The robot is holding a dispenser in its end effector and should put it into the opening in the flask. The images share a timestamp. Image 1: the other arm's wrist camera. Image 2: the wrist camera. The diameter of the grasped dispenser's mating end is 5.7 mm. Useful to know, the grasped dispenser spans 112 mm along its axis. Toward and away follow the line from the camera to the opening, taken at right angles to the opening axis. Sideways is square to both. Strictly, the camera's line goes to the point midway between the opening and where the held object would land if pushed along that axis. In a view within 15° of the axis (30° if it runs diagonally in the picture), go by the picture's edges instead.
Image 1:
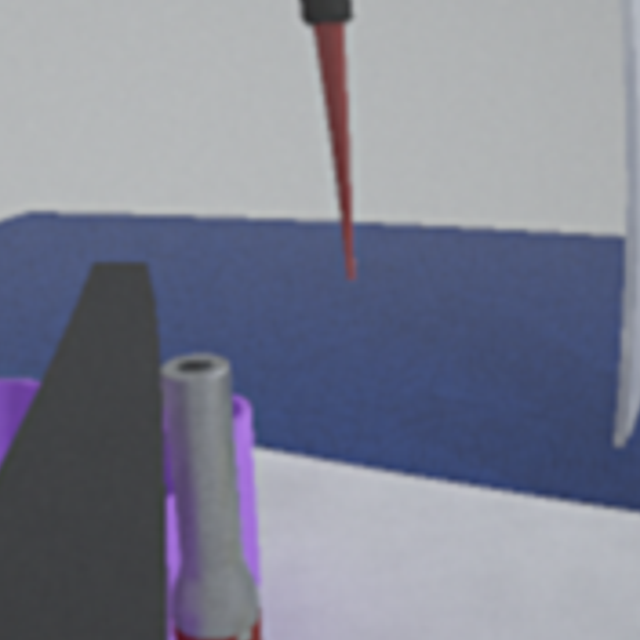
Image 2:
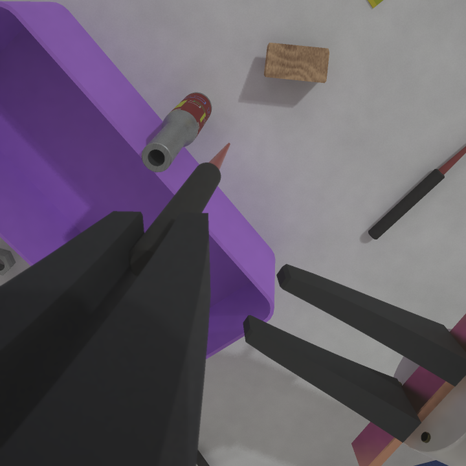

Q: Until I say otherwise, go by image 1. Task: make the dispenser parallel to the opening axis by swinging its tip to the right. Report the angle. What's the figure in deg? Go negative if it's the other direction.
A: -0.7

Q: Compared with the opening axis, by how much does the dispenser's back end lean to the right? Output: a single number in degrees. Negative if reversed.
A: -0.7

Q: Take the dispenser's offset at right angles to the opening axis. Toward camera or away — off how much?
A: 24.3 mm toward the camera.

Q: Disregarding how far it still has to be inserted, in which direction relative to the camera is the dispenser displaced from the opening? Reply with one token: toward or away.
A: toward

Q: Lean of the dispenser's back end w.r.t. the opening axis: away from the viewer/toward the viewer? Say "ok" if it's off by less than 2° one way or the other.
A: Away

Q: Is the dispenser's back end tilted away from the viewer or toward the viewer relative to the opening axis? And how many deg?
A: 3.8° away
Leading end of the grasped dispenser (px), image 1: (350, 279)
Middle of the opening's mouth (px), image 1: (194, 365)
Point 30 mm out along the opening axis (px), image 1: (181, 227)
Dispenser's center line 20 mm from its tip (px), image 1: (342, 167)
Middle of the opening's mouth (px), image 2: (156, 157)
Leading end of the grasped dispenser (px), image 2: (228, 144)
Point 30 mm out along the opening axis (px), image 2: (140, 177)
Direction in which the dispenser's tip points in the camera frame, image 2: [0.15, -0.40, 0.90]
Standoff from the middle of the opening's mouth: 23.0 mm
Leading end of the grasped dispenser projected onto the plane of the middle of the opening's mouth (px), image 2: (233, 131)
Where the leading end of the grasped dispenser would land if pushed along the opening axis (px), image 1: (355, 399)

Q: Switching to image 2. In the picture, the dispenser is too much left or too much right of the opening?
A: Too much right
